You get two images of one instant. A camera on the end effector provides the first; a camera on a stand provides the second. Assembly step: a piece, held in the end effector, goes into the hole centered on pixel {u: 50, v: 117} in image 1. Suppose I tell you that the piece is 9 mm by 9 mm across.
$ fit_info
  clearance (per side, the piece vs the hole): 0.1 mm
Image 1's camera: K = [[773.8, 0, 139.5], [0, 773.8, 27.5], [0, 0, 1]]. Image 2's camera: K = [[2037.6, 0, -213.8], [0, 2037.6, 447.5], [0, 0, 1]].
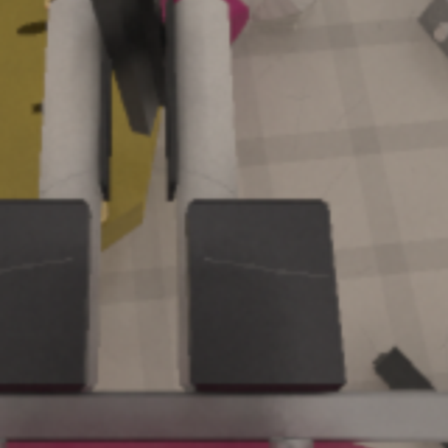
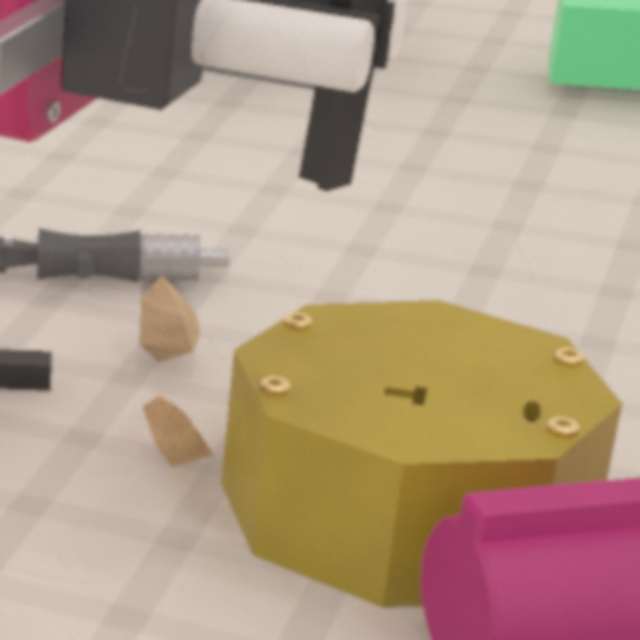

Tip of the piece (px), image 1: (147, 113)
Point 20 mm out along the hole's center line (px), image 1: (42, 94)
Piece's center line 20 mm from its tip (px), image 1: (138, 75)
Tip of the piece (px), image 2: (321, 182)
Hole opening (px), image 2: (405, 393)
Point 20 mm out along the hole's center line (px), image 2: (416, 314)
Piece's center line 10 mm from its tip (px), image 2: (329, 136)
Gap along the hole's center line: 57.4 mm
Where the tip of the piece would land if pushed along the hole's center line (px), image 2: (293, 423)
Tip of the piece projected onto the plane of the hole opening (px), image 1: (144, 177)
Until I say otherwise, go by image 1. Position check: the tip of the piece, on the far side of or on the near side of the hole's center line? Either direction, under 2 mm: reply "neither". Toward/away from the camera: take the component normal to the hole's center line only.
Near side
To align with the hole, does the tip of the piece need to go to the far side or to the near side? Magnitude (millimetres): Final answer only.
21.7 mm to the far side
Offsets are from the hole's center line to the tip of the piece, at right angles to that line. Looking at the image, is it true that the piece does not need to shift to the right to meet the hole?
Yes
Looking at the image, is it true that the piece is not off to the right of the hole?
No
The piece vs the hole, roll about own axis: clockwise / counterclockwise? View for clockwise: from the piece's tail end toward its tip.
Clockwise
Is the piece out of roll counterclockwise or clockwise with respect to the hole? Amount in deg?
28 deg clockwise
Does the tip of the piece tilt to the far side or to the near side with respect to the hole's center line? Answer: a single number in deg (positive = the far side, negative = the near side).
-3
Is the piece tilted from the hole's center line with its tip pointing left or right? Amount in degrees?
5 deg right
